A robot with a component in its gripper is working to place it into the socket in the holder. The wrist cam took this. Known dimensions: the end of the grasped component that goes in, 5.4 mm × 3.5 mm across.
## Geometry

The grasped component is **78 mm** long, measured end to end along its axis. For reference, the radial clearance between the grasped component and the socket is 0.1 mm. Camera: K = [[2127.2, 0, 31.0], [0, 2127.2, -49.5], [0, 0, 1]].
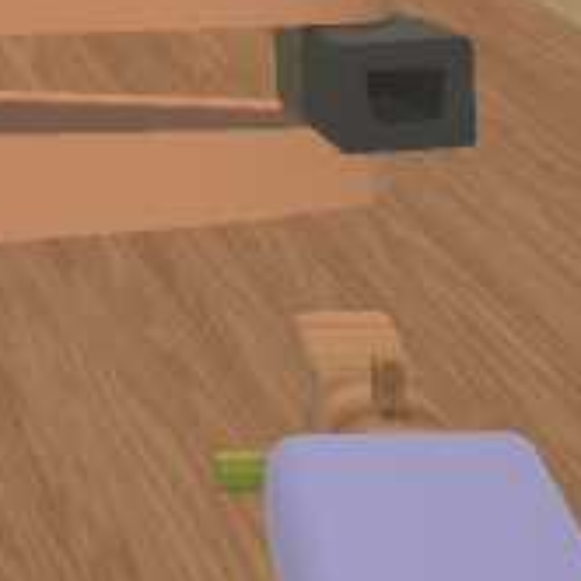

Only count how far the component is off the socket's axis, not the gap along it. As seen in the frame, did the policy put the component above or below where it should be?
Below

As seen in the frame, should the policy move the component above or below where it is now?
Above

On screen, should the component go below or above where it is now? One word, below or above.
above

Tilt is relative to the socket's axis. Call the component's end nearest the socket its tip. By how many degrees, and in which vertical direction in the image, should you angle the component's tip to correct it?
6° down

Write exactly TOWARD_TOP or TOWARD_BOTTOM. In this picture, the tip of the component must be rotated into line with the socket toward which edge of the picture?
TOWARD_BOTTOM

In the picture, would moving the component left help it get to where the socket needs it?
No

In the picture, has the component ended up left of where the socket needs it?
Yes

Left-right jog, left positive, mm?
-9.5 mm

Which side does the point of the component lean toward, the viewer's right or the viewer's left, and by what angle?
The viewer's right, 4°
